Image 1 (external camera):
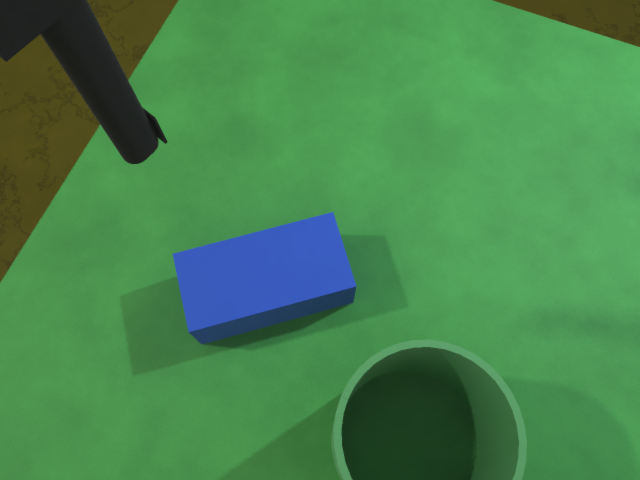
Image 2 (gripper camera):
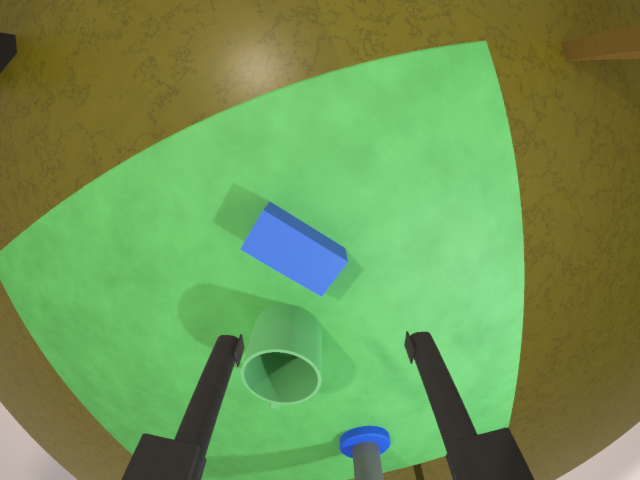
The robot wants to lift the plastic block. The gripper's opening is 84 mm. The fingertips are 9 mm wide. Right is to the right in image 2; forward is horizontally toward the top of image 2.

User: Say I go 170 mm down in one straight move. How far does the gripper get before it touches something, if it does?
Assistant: About 152 mm
